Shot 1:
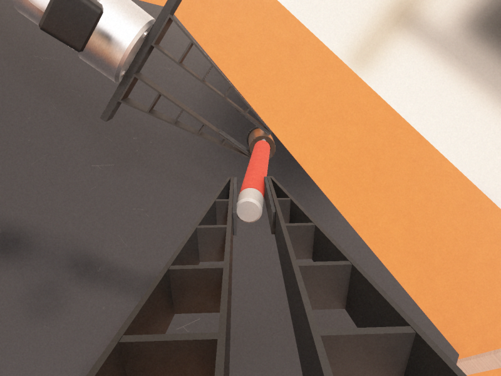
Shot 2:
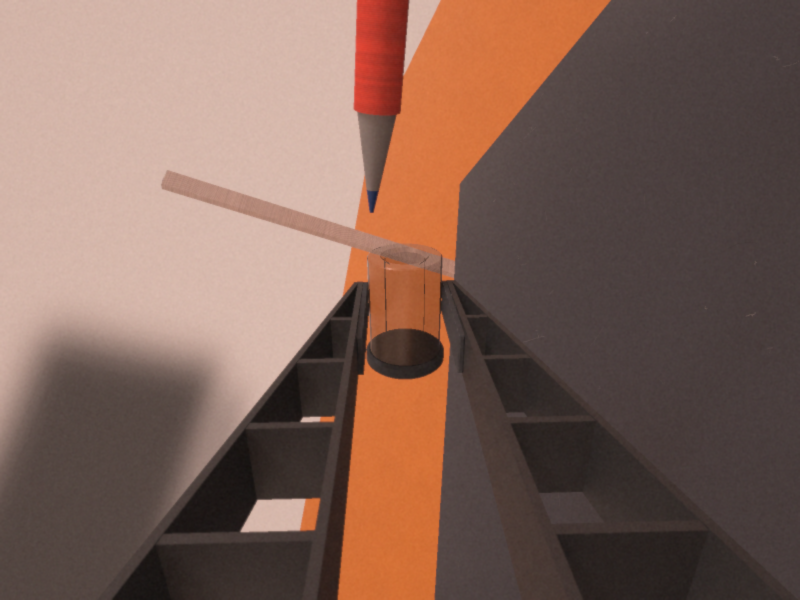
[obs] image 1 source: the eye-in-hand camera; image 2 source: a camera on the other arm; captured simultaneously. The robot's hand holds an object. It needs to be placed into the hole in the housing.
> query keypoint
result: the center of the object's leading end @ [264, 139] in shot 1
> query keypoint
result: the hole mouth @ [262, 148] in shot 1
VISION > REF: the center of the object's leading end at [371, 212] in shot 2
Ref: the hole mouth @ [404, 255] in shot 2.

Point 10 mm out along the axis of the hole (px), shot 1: [263, 151]
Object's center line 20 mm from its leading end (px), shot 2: [375, 139]
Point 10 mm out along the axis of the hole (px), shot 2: [404, 224]
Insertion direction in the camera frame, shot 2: [0.01, 0.91, 0.42]
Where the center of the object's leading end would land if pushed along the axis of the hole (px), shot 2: [373, 264]
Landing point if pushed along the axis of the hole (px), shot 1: [262, 135]

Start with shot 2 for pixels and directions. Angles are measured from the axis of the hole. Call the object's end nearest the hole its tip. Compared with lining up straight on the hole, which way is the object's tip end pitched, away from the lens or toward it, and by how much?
Away from the lens, 6°

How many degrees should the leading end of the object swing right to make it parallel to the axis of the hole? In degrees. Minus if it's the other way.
5

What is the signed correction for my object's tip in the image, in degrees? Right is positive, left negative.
5°

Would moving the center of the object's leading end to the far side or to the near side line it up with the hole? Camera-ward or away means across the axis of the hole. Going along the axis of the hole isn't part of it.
Far side

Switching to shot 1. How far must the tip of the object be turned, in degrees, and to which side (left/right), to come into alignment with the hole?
8 degrees, left
